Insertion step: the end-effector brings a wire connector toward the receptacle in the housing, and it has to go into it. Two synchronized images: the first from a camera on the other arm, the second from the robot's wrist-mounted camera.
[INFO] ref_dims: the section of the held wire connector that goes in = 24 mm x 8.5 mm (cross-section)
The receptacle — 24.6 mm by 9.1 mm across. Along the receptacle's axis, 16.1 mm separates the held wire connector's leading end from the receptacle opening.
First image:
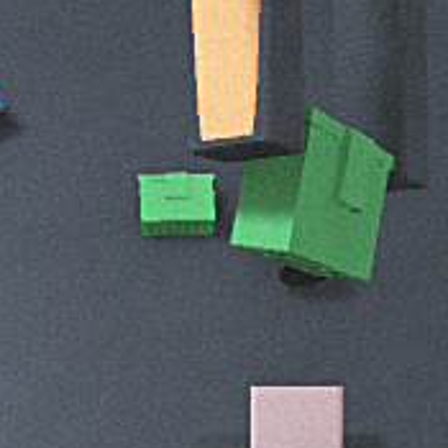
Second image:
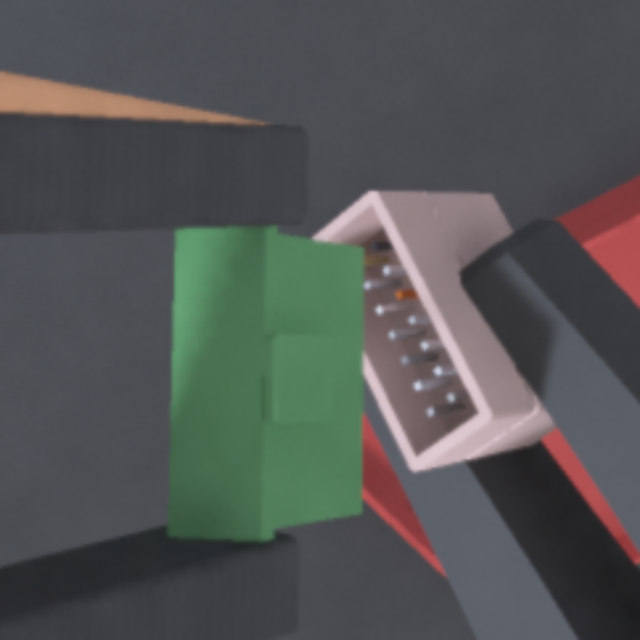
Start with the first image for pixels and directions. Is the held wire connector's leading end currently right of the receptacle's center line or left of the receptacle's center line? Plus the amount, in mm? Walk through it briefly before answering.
Leading end at (303, 265), receptacle at (295, 386)
Gap along the axis ≈ 16.1 mm
Pushed straight in, it lands at (303, 386)
Its miss has a component of 8.3 px right
Scale that way ≈ 7.45 px/mm
Offset = 8.3 / 7.45 = 1.1 mm
=> right, 1.1 mm
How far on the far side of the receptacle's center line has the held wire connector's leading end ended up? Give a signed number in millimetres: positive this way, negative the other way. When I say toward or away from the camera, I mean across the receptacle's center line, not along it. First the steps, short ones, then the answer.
The first image: leading end at (303, 265), receptacle at (295, 386)
The second image: leading end at (324, 378), receptacle at (393, 328)
Let g be the gap along the axis, d the offset away from the first image's camera, and s the offset to the right in the first image
s ≈ 1.1 mm
In the first image it looks 16.1 mm out along the axis: 1.0 g = 16.1
In the second image it looks 3.9 mm across the axis (down is positive): -0.91 d - 0.42 s = 3.9
Solving: g = 16.1 mm, d = -4.8 mm
=> -4.8
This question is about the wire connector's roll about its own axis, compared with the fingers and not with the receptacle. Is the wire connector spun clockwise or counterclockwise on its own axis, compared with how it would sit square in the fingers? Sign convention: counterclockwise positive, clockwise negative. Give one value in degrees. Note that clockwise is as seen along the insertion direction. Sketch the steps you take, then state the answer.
Across its leading end, its midline runs from (276, 261) to (331, 268)
Square in the fingers, that would run from (277, 262) to (329, 268)
So it's rolled about 4° counterclockwise
=> 4
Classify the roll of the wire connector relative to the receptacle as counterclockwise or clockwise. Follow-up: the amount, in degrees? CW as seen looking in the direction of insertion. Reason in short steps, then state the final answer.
Across its leading end, its midline runs from (276, 261) to (331, 268)
Matched to the receptacle, that would run from (272, 259) to (334, 271)
So it's rolled about 30° clockwise
=> clockwise, 30°
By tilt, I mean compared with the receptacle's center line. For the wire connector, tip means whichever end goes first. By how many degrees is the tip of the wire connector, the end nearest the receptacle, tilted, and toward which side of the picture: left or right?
10° to the left
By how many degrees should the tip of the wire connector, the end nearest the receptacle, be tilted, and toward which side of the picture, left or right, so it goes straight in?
10° to the right
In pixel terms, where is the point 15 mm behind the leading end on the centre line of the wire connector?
(322, 156)
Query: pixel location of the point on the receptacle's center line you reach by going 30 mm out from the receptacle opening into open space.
(295, 169)
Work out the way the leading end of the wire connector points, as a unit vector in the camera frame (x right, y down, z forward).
[-0.18, 0.98, -0.12]
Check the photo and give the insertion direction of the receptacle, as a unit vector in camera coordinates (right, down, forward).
[0.00, 0.99, -0.13]
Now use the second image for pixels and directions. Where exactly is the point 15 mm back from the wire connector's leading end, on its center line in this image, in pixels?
(239, 378)
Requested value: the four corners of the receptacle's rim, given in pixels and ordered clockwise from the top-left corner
(314, 250), (371, 203), (479, 413), (416, 457)
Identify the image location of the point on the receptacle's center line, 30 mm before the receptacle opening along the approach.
(195, 347)
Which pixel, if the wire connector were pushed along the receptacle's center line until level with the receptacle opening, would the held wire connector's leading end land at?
(421, 365)
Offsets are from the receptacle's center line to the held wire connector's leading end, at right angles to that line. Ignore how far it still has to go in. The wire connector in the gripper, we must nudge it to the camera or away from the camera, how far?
Away from the camera, 3.0 mm.
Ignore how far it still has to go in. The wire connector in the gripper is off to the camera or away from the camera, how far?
To the camera, 3.0 mm.
